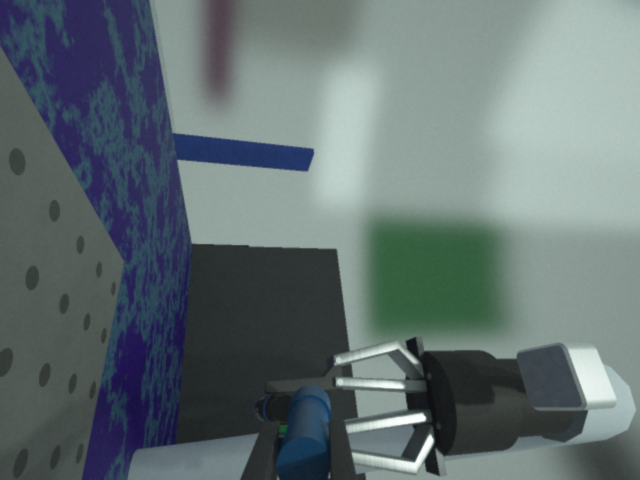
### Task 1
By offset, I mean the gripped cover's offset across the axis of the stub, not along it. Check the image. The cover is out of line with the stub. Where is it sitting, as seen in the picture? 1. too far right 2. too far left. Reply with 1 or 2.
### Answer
1
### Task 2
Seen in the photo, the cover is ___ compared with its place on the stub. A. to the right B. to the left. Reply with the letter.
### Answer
A
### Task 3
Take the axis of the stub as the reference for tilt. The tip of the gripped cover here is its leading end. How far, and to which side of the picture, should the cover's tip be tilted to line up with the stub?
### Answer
14.2° to the left
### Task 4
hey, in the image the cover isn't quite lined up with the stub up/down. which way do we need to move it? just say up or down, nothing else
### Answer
down
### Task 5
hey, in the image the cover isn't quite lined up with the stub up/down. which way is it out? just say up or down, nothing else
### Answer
up
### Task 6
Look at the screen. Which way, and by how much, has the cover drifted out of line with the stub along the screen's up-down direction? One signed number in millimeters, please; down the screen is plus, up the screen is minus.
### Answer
-1.5 mm
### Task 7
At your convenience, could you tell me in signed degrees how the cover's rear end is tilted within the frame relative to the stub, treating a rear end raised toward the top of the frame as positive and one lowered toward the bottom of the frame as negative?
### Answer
-17.0°
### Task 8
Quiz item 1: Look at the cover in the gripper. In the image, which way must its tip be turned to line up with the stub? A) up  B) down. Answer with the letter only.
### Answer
B
